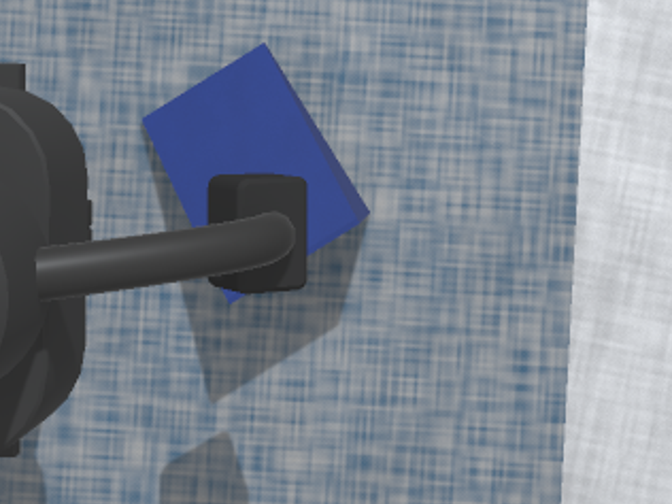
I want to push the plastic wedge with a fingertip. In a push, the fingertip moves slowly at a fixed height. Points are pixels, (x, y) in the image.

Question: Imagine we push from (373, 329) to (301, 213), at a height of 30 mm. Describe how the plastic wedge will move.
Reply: It slides, and turns counterclockwise by about 15° (seen from above).
